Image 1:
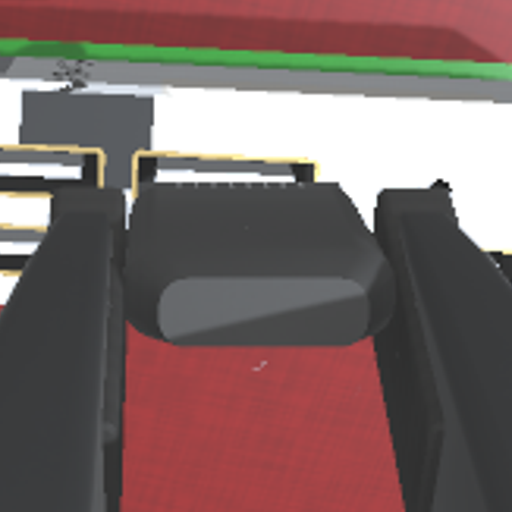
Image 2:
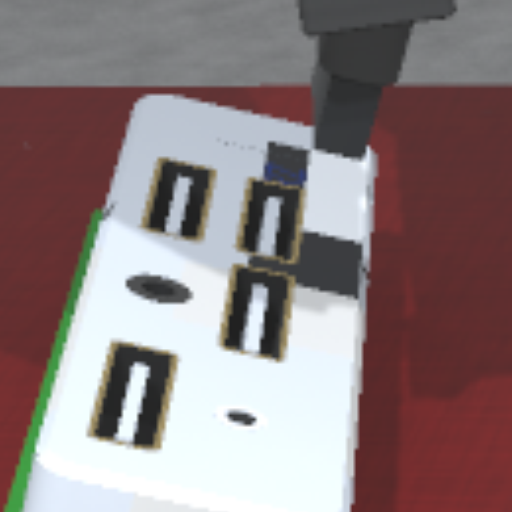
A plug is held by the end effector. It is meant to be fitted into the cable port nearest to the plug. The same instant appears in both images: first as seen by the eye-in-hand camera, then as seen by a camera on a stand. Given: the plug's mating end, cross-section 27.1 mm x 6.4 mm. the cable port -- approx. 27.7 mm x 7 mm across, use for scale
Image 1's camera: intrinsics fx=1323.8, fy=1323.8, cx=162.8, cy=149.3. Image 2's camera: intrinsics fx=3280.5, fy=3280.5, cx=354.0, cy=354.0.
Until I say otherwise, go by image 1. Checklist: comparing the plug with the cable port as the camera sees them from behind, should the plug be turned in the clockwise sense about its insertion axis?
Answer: Yes
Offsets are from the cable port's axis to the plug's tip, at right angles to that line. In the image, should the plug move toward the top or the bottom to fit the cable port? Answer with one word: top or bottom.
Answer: bottom
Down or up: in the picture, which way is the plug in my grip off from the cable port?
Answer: up
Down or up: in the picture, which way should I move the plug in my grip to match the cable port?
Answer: down
